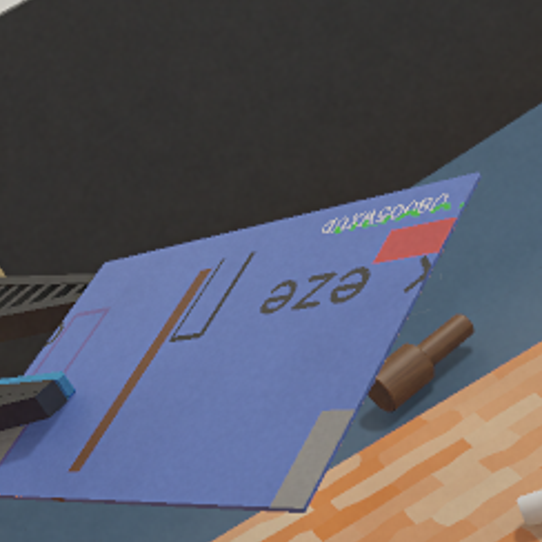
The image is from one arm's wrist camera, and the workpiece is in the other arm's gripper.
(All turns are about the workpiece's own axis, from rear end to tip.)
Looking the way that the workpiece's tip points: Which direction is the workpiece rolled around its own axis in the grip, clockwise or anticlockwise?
clockwise
